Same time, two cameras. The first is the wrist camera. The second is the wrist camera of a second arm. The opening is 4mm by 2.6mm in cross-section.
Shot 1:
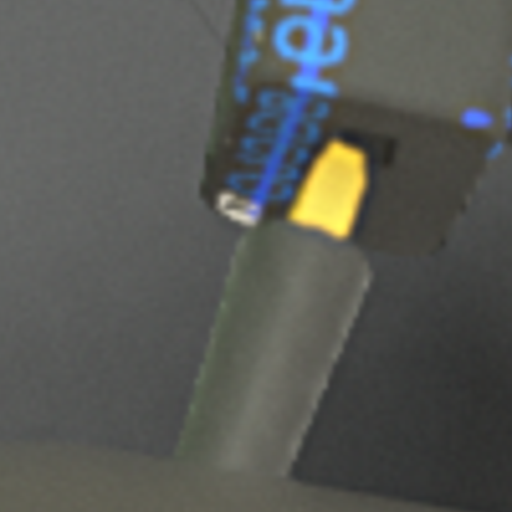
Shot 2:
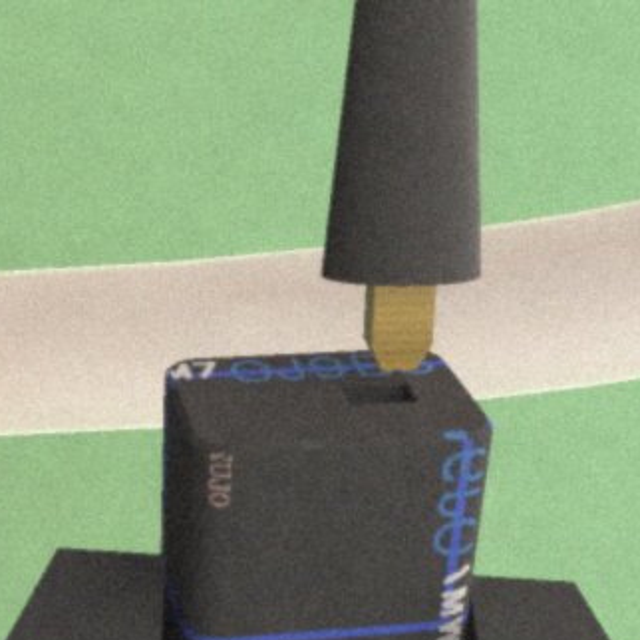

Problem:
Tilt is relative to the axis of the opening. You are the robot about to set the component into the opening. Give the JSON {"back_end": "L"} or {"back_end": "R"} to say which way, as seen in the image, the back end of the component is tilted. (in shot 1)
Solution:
{"back_end": "L"}

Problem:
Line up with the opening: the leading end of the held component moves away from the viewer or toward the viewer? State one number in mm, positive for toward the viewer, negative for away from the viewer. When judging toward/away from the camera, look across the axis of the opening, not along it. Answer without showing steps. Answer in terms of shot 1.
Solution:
-1.5

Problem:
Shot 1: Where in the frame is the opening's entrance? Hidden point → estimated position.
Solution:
(363, 150)

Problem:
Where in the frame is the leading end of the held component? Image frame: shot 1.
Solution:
(342, 156)

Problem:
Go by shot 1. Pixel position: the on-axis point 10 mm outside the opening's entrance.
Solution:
(327, 351)

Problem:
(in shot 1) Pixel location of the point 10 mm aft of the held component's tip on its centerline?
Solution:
(272, 349)

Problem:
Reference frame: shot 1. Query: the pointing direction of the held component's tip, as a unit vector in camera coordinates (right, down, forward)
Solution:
[0.33, -0.92, 0.20]

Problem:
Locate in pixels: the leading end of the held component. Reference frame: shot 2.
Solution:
(396, 367)

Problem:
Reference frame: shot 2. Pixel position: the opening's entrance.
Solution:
(377, 392)

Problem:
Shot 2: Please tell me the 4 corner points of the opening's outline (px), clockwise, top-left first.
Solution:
(339, 385), (403, 381), (416, 400), (350, 404)

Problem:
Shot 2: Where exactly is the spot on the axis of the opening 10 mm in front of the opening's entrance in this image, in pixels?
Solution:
(393, 231)

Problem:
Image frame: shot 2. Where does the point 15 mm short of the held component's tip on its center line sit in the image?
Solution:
(410, 108)

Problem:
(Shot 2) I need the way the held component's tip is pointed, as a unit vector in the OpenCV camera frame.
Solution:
[-0.01, 0.93, 0.37]

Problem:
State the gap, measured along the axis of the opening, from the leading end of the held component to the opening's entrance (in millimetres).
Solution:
1.1 mm

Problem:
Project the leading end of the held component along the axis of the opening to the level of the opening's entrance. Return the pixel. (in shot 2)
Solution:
(394, 383)

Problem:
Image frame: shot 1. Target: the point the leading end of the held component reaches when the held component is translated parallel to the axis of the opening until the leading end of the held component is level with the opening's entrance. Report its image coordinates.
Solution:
(346, 134)

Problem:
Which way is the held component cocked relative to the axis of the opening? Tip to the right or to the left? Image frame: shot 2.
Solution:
Right
